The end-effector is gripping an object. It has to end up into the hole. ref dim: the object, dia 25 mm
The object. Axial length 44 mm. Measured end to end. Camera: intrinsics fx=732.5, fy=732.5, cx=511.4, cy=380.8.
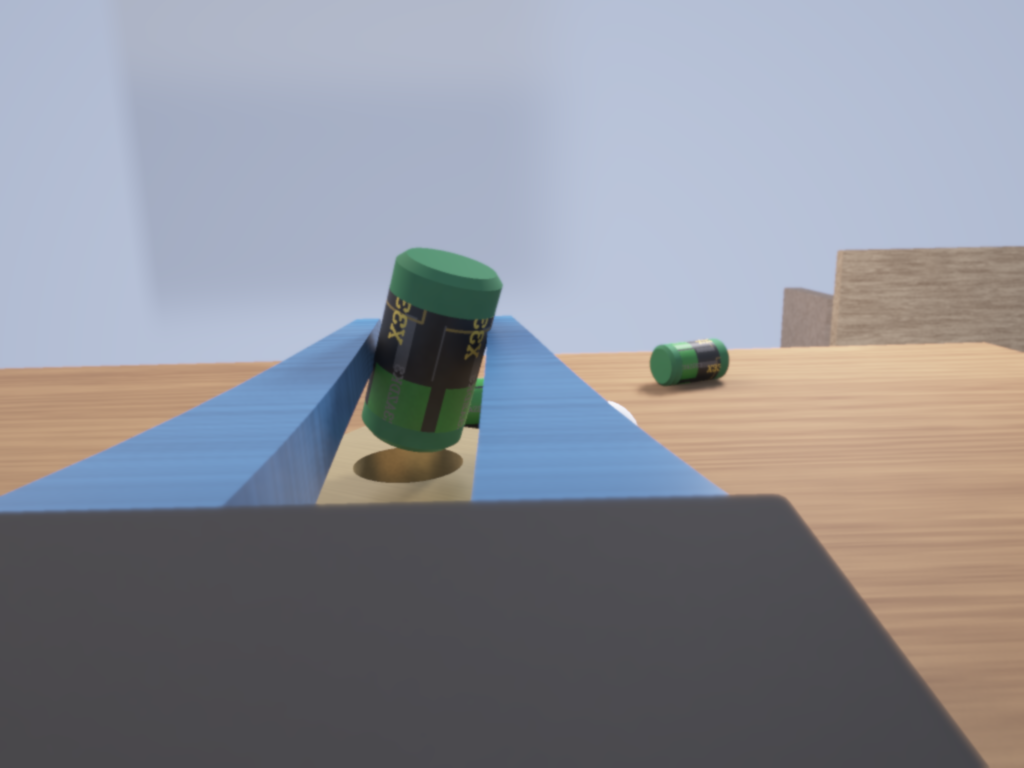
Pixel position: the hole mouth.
[408, 463]
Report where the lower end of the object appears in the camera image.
[410, 430]
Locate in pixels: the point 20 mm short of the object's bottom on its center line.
[428, 357]
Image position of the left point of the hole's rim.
[352, 467]
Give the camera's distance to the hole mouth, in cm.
18.6 cm
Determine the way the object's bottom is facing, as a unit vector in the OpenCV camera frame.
[-0.27, 0.90, 0.35]
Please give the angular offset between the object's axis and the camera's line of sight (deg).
64
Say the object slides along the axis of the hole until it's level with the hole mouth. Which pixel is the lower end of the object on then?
[412, 463]
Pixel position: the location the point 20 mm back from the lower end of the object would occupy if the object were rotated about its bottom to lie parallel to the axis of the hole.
[406, 351]
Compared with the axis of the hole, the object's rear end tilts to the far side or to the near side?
Near side
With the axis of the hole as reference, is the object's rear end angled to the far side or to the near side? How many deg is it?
11° to the near side
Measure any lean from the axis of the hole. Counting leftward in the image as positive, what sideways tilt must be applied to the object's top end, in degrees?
15°
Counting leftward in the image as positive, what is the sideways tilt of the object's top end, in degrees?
-15°
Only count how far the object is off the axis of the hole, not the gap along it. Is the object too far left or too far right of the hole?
right
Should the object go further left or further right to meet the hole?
left
